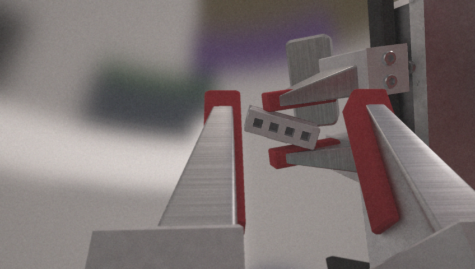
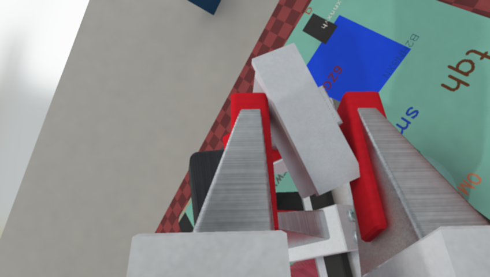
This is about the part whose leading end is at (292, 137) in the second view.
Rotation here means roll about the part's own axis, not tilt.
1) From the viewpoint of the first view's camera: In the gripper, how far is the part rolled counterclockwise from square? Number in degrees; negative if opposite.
-23
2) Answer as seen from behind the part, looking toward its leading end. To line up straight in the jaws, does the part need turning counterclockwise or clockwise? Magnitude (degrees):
23° clockwise
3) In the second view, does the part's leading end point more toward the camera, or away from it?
Away
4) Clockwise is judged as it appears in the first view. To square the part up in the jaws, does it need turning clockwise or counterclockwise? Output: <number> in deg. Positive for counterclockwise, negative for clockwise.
23
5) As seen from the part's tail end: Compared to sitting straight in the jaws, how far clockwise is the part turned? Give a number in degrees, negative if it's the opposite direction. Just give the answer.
-23
